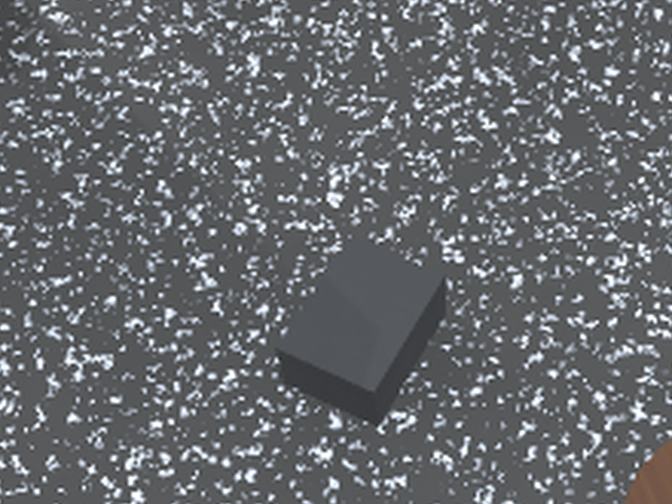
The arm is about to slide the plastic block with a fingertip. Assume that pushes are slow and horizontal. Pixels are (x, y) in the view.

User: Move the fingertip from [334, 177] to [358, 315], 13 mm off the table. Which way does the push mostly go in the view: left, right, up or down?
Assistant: down

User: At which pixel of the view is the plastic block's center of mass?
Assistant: [364, 329]

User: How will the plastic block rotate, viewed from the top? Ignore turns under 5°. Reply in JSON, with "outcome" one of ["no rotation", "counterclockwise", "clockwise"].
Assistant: {"outcome": "no rotation"}
